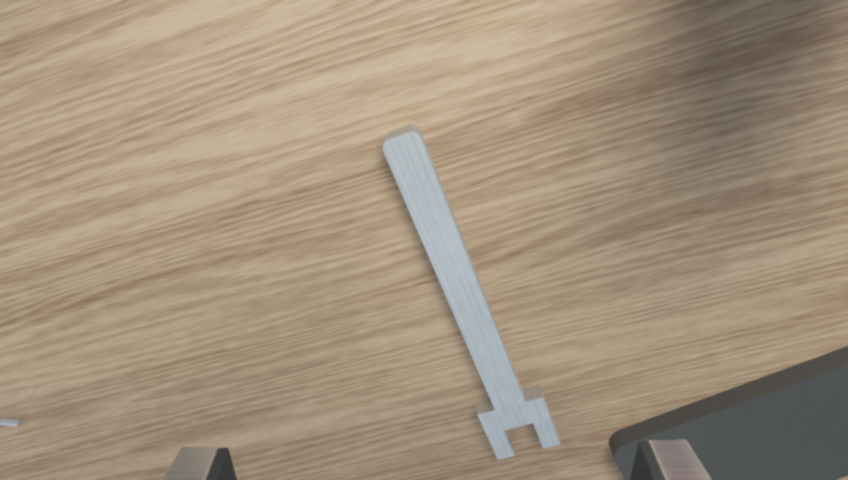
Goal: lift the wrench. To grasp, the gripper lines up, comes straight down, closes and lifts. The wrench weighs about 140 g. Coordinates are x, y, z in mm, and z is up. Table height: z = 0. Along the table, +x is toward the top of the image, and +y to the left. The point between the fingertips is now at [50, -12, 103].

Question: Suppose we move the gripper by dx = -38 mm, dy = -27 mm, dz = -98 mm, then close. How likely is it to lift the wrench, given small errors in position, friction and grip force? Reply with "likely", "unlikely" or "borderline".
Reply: likely

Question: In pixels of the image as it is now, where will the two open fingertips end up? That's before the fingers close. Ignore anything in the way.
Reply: [389, 324] and [606, 320]

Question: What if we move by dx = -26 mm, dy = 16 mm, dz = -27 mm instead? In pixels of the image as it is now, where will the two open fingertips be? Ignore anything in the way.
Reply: [219, 449] and [527, 445]
